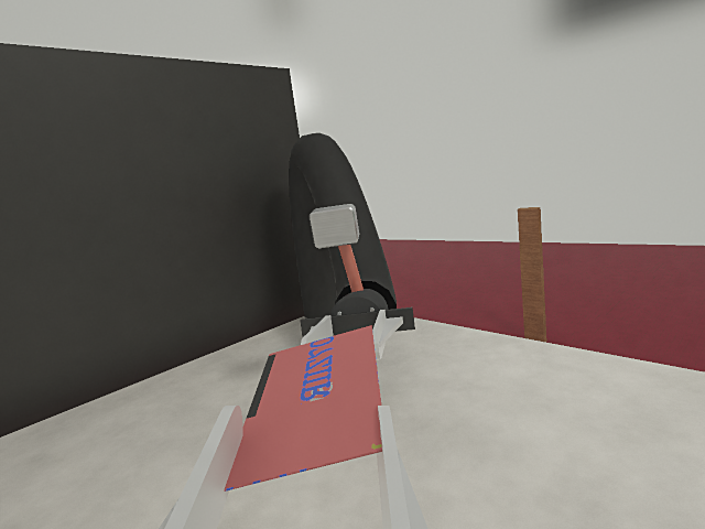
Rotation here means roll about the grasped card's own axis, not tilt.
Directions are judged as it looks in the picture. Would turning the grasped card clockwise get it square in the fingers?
yes
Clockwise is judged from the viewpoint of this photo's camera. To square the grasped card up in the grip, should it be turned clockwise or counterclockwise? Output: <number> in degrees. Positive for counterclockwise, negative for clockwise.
-17
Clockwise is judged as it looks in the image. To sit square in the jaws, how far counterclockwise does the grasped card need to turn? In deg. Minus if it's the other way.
-17
